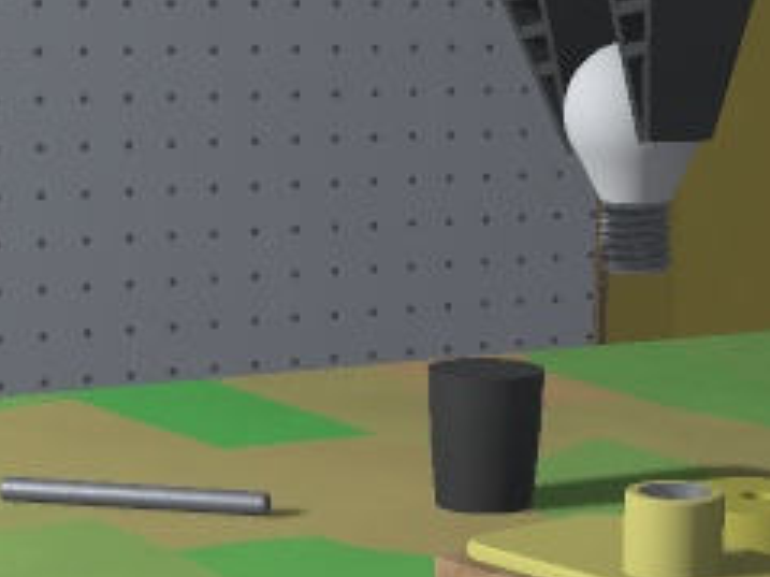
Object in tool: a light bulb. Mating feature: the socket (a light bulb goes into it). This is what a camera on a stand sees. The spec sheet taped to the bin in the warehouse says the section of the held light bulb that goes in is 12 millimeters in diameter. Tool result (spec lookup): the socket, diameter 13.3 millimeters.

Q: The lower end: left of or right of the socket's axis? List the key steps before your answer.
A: Lower end at (636, 269), socket at (675, 491)
Gap along the axis ≈ 40.7 mm
Pushed straight in, it lands at (629, 503)
Its miss has a component of 44.9 px left
Scale that way ≈ 5.74 px/mm
Offset = 44.9 / 5.74 = 7.8 mm
Answer: Left
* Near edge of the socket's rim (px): (675, 499)
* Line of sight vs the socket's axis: 77°
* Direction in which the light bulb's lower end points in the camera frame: [-0.01, 0.97, 0.24]
